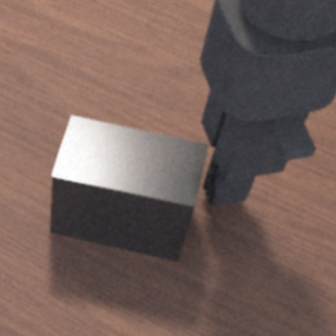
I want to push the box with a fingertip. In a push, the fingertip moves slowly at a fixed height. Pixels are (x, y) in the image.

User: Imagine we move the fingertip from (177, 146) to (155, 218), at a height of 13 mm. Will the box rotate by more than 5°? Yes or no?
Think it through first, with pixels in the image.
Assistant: In the image, it goes mostly down.
The center of mass is at (125, 190). Projected to the push's height, it's at (123, 203).
The push's line passes right of the center of mass.
Pushing down, right of the center of mass, turns it clockwise.
Answer: Yes
